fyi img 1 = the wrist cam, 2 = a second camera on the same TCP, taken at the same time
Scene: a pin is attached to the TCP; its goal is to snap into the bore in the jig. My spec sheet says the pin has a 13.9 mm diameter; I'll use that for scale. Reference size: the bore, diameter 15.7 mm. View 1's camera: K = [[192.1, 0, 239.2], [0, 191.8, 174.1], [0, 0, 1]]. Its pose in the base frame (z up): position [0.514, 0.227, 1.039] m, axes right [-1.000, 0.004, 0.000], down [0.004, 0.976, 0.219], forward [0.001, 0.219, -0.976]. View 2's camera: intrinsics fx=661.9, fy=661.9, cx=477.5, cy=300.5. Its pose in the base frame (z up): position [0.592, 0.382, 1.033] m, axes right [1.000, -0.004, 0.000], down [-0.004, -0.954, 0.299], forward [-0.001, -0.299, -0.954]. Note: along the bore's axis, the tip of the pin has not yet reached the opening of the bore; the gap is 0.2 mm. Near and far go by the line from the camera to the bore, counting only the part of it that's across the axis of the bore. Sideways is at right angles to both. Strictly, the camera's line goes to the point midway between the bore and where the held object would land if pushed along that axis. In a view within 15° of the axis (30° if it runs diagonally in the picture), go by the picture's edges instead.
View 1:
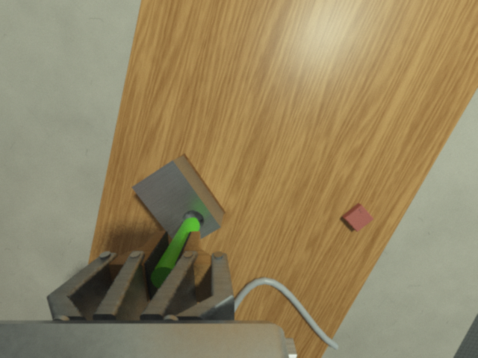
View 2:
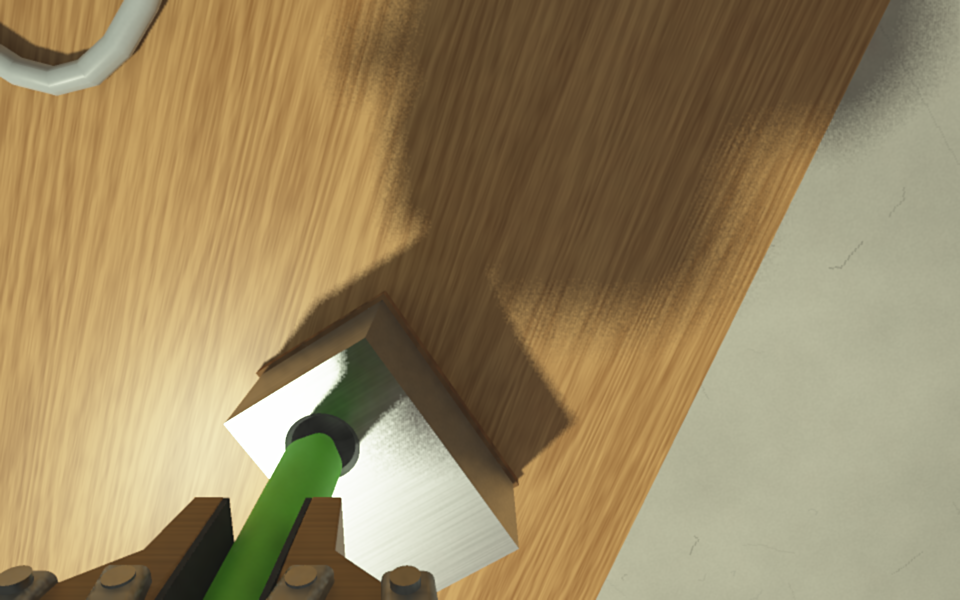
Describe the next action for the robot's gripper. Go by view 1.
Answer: It's lined up and straight, so guide it straight in.
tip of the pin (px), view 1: (193, 221)
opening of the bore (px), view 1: (193, 220)
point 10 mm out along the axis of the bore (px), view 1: (190, 226)
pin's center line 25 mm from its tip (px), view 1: (185, 237)
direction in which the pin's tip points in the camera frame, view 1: [0.00, -0.22, 0.98]
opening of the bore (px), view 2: (322, 447)
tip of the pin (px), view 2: (320, 446)
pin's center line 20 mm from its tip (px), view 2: (298, 493)
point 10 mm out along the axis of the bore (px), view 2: (312, 469)
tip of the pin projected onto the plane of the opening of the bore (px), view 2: (320, 445)
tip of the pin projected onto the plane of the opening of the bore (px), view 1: (193, 221)
